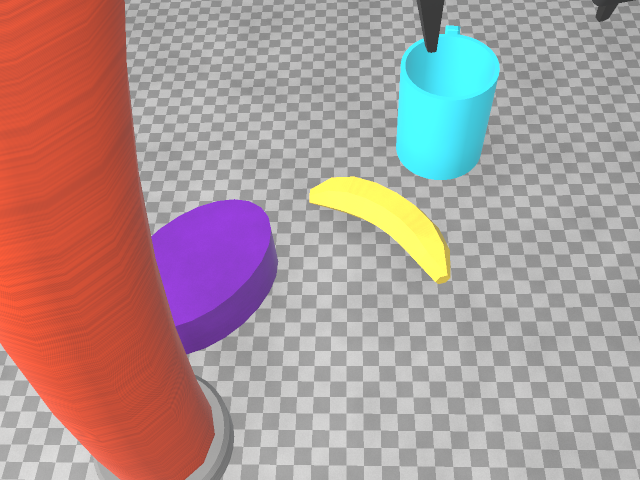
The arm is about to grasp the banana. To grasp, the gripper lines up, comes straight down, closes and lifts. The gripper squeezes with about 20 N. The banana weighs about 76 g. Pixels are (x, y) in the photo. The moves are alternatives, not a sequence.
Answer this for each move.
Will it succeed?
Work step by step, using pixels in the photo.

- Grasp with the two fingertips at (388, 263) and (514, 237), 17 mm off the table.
Way in: clear.
The fingers overlap it by 8 mm from their tips.
They meet a corner or a slope.
That's too steep for friction to hold.
Answer: No

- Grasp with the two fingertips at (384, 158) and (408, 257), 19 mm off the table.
Way in: clear.
The fingers overlap it by 12 mm from their tips.
They meet a corner or a slope.
That's too steep for friction to hold.
Answer: No
